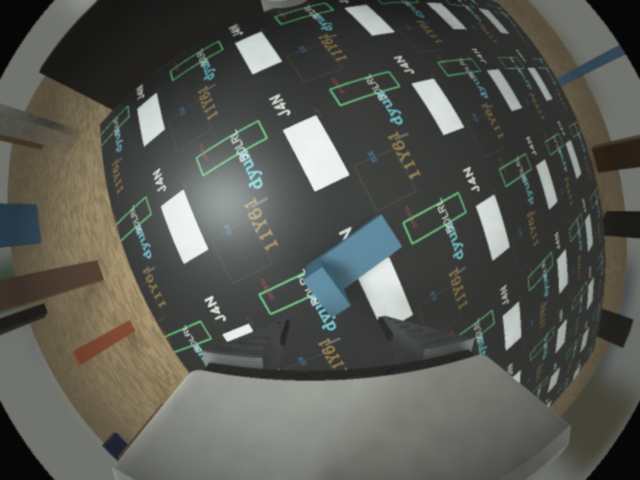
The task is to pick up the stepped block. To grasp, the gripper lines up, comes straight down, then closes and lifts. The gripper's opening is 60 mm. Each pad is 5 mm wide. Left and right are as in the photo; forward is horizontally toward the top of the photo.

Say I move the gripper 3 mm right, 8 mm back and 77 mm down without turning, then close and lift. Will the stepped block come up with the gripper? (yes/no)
yes

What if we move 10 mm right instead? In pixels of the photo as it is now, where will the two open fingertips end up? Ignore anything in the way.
[304, 322] and [391, 318]

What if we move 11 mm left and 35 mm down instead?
[281, 304] and [354, 303]

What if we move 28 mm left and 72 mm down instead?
[270, 291] and [331, 290]

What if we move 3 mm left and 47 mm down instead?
[293, 299] and [361, 297]

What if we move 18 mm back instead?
[291, 345] and [375, 342]

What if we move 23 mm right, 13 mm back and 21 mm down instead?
[322, 326] and [396, 321]

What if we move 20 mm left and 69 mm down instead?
[278, 291] and [339, 291]

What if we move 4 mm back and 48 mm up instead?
[279, 369] and [399, 363]
